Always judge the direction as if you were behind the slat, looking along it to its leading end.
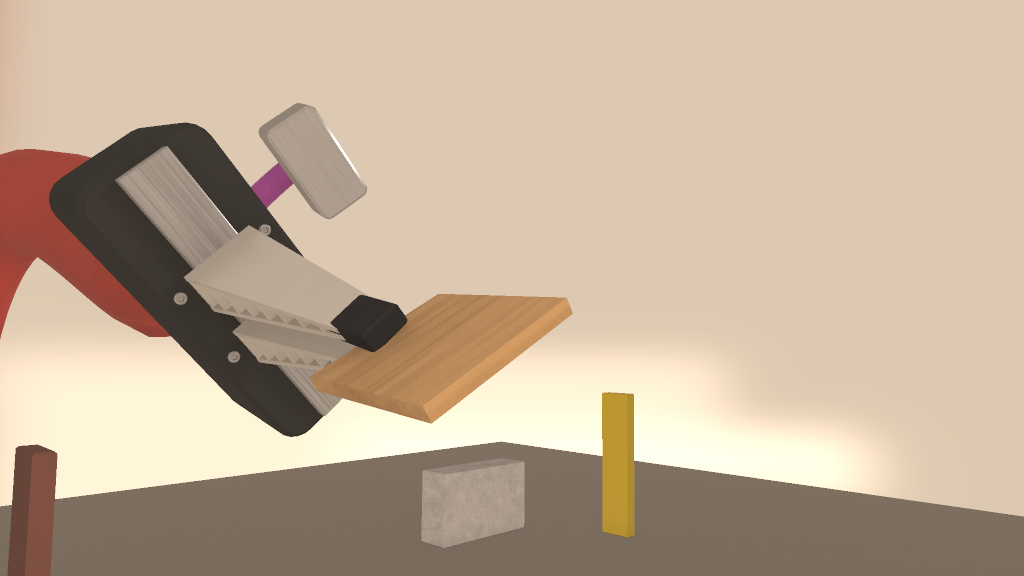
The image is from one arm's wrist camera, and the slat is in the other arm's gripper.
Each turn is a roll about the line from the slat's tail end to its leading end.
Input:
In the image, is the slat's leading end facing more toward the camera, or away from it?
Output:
Toward

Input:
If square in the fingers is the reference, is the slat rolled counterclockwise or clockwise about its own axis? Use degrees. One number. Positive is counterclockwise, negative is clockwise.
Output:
13.5

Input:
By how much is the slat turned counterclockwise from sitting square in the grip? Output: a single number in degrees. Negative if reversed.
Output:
13.5
